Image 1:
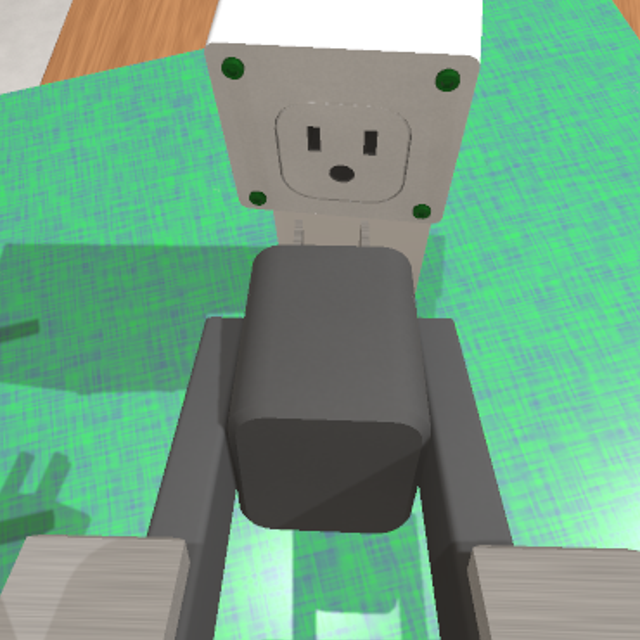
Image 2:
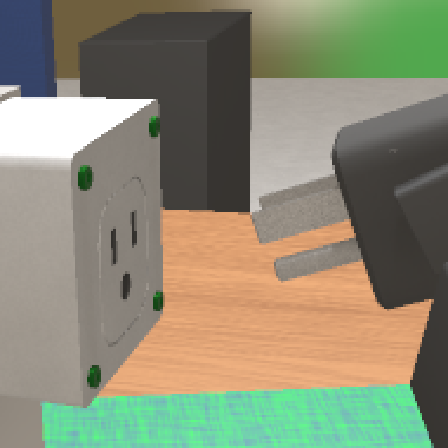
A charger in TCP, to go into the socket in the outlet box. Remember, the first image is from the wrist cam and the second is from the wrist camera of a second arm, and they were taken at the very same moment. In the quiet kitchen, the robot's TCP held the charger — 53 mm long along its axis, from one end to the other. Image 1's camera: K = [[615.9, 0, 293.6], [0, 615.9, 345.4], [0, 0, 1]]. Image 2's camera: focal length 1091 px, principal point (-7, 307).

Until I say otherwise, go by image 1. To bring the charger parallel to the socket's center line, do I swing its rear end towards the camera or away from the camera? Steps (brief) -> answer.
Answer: If it were straight, the charger would be seen about 57° from end-on
It's seen about 38° from end-on
Its rear end leans 57 - 38 = 19° towards the camera, so its tip points away from the camera
Answer: Away

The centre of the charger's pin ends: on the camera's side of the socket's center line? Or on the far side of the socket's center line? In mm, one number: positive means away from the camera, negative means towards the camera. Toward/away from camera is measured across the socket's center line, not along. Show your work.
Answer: Image 1: tip at (330, 252), socket at (341, 157)
Image 2: tip at (267, 244), socket at (124, 260)
Let g be the gap along the axis, d the offset away from image 1's camera, and s the offset to the right in image 1
s ≈ 0.7 mm
In image 1 it looks 18.7 mm out along the axis: 0.75 g + 0.66 d = 18.7
In image 2 it looks -5.5 mm across the axis (down is positive): 0.97 d - 0.26 s = -5.5
Solving: g = 29.8 mm, d = -5.5 mm
Answer: -5.5

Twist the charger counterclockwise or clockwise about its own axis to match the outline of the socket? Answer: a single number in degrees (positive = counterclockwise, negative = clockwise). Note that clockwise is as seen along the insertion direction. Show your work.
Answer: Across its tip, its midline runs from (295, 251) to (365, 253)
Matched to the socket, that would run from (295, 252) to (365, 252)
So it's rolled about 1° clockwise
Answer: 1

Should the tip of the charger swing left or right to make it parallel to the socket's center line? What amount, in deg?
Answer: Right, 5 deg

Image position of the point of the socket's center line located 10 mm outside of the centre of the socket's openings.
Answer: (336, 191)

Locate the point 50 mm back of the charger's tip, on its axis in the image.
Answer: (326, 462)

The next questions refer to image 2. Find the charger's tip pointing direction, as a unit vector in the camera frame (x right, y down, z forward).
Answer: [-0.87, 0.25, 0.43]

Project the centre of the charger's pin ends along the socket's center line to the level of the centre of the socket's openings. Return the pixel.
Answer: (126, 234)

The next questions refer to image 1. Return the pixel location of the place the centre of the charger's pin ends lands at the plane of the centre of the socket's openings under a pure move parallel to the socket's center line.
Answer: (347, 140)
